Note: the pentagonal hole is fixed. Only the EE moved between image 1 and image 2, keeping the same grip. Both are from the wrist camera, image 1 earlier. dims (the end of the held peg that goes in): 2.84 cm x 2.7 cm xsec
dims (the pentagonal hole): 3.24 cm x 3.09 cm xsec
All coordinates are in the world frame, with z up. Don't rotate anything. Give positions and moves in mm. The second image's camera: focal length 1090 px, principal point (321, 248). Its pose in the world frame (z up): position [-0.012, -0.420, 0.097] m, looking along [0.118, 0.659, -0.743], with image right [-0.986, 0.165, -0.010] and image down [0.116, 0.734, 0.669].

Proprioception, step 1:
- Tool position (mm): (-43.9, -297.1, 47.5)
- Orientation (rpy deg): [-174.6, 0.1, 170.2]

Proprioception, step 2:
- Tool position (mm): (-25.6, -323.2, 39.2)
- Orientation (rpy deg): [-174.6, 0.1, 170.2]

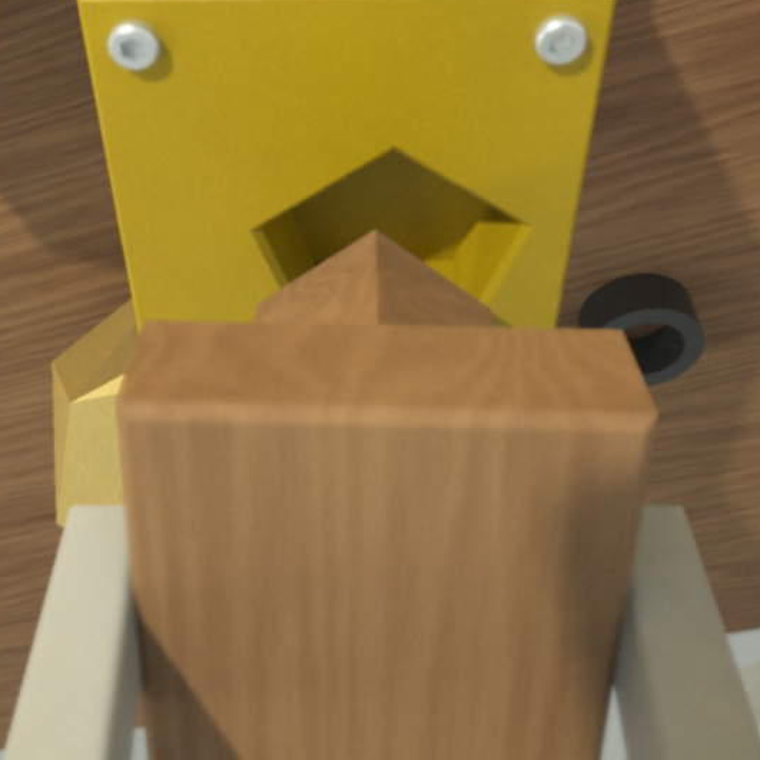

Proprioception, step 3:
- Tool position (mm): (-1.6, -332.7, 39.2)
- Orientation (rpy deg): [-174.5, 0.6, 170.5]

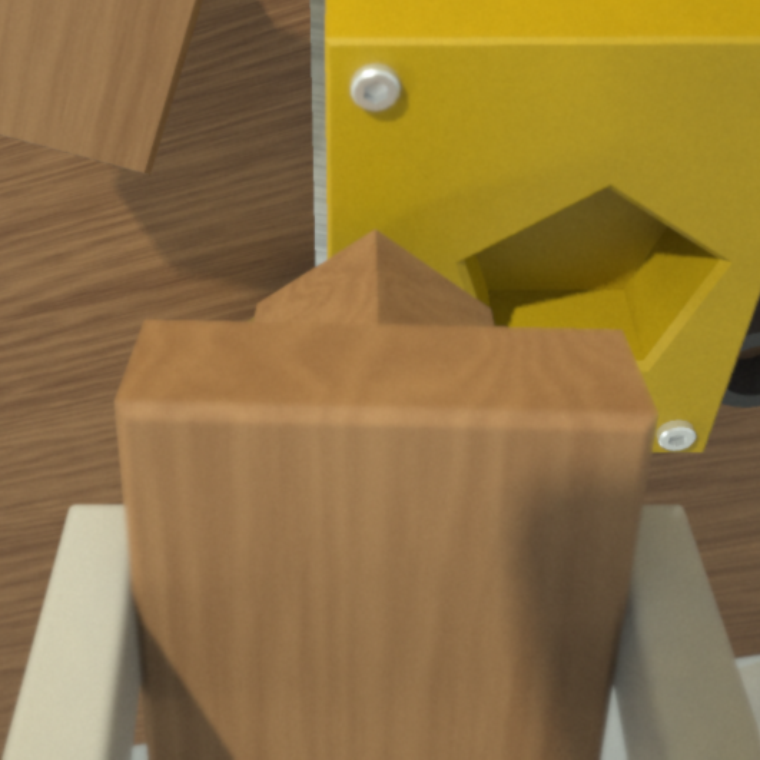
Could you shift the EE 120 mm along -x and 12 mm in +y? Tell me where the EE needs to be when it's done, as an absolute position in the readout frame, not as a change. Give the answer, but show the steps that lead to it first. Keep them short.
Now at (-1.6, -332.7, 39.2)
Move by (-120.0, 12.0, 0.0)
x: -1.6 - 120.0 = -121.6
y: -332.7 + 12.0 = -320.7
z: 39.2 + 0.0 = 39.2
Final answer: (-121.6, -320.7, 39.2)
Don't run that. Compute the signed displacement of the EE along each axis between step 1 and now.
(42.3, -35.6, -8.3)
